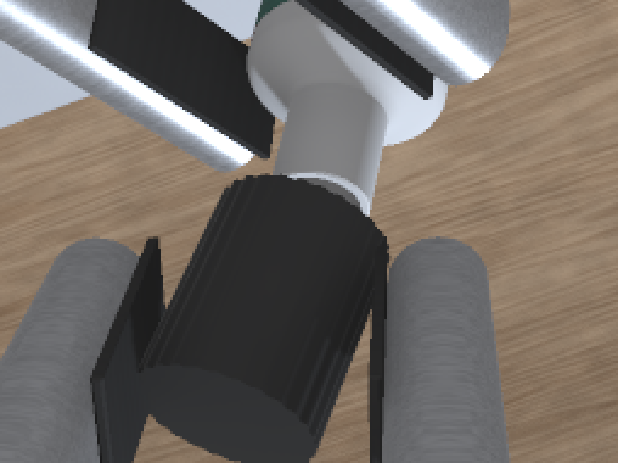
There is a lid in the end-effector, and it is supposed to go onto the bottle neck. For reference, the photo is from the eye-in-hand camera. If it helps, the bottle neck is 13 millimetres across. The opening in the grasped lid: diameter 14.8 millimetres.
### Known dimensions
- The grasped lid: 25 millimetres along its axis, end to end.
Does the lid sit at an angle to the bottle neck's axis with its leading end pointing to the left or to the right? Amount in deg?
9° right
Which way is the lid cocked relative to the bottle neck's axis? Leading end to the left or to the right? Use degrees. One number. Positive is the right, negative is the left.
+9
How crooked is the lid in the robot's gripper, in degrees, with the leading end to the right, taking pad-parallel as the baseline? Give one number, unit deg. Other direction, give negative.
+18
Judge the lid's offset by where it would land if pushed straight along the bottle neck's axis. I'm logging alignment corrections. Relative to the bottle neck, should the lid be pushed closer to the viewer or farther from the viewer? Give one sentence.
It should be pushed farther from the viewer.
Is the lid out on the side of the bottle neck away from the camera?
No
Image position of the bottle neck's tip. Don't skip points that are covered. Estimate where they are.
(318, 202)
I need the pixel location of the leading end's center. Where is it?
(304, 232)
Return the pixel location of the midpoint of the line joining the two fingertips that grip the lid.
(270, 294)
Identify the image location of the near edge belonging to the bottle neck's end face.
(325, 174)
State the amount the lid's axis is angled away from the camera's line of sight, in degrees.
59
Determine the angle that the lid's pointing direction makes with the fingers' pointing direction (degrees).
35
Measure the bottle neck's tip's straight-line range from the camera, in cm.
17.4 cm
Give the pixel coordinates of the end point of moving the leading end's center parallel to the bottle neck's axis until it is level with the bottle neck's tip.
(324, 145)
